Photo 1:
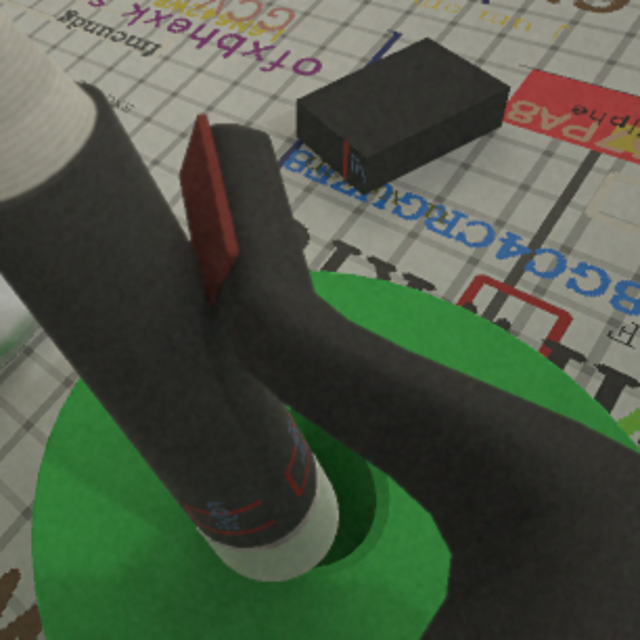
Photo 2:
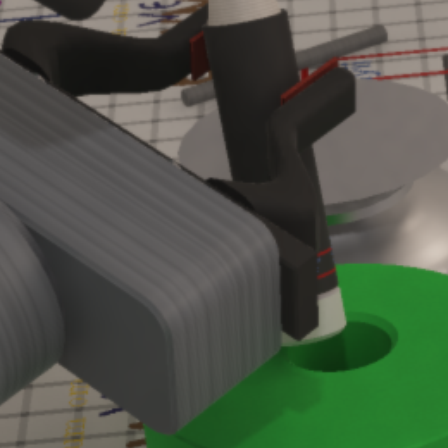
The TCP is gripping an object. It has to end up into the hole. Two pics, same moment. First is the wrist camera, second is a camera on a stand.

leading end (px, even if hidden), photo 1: [271, 514]
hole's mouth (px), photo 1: [289, 477]
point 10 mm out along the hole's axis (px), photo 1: [288, 442]
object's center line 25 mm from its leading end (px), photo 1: [190, 395]
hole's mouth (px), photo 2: [338, 341]
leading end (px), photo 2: [305, 336]
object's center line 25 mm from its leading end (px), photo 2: [281, 208]
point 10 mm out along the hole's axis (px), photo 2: [333, 295]
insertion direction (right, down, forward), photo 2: [0.09, 0.87, 0.49]
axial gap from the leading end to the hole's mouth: 2.5 mm
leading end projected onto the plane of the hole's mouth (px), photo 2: [307, 347]
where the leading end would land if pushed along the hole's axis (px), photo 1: [271, 522]
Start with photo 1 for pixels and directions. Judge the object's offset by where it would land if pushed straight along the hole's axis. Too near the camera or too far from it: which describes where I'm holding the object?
Too near the camera.
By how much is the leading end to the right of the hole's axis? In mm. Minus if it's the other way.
-2.3
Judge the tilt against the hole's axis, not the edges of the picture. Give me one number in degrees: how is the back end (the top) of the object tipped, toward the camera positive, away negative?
-6°
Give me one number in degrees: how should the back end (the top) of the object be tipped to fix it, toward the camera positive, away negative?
+6°
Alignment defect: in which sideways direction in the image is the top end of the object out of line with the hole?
Left
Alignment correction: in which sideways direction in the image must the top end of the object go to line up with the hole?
Right
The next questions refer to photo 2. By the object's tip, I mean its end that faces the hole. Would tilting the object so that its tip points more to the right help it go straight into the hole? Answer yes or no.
no
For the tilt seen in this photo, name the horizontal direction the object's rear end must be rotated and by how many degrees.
Right, 4°
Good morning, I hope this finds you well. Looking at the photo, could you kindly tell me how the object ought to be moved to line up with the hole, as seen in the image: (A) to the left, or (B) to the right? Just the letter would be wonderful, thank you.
B
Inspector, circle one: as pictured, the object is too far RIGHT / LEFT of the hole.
Left
